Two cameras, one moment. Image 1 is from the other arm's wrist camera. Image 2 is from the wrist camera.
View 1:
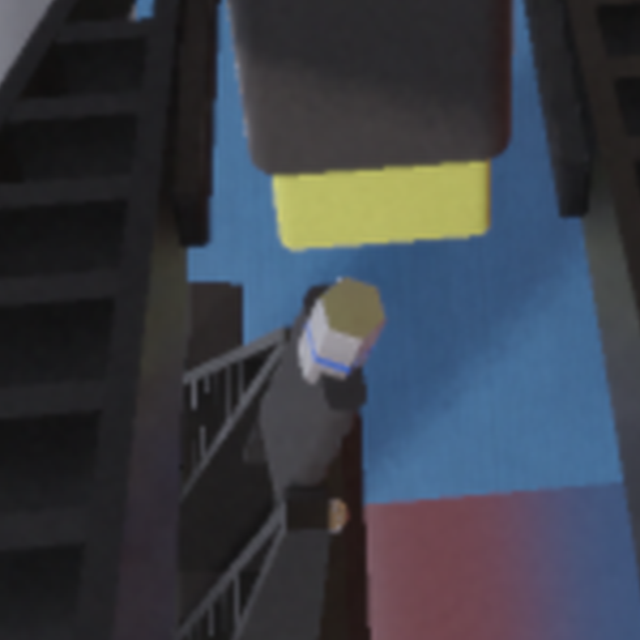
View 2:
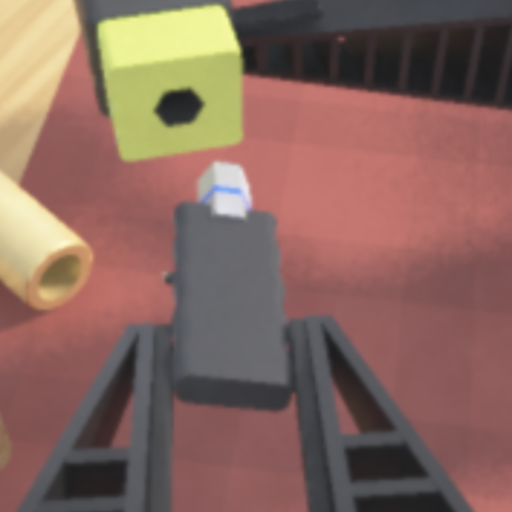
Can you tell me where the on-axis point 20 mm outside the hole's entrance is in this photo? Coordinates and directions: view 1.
(389, 290)
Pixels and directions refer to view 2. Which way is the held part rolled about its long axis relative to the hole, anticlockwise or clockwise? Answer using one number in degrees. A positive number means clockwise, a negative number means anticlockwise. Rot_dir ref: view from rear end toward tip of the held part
13
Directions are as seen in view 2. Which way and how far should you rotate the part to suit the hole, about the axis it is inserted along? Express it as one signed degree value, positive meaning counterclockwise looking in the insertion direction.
+13°
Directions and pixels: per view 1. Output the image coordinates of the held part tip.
(353, 308)
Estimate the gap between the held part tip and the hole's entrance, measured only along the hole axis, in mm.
19 mm
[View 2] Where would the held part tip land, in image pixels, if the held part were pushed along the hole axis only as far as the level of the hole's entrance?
(192, 85)
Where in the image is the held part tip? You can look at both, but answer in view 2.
(223, 181)
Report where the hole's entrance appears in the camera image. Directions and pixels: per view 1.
(381, 152)
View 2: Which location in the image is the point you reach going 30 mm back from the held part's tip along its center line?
(230, 330)
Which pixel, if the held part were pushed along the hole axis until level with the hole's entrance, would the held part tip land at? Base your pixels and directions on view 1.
(341, 175)
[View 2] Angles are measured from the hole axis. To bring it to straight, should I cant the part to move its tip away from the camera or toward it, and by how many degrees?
Tip toward the camera, 15°
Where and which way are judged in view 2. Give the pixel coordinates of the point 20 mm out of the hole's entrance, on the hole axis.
(209, 208)
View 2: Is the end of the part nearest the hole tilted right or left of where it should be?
right
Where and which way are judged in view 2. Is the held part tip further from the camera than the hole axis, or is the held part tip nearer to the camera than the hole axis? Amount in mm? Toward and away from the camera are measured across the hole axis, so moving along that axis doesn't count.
nearer, 3 mm
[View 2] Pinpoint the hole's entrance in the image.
(179, 107)
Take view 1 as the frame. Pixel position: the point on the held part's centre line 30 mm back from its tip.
(298, 423)
